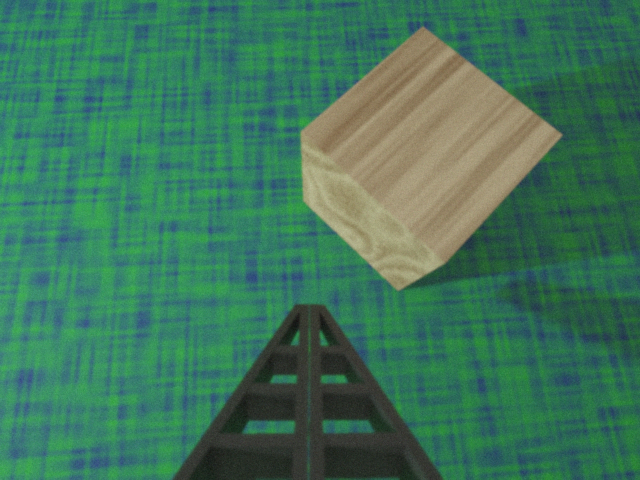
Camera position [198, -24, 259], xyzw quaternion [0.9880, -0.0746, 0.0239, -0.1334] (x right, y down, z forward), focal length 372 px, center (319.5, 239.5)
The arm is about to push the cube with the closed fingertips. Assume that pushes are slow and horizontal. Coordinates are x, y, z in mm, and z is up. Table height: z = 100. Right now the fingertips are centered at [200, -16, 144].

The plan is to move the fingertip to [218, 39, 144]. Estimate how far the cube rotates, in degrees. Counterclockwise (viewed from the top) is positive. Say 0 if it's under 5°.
-21

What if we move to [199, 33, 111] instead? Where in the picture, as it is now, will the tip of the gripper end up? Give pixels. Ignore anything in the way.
[292, 202]
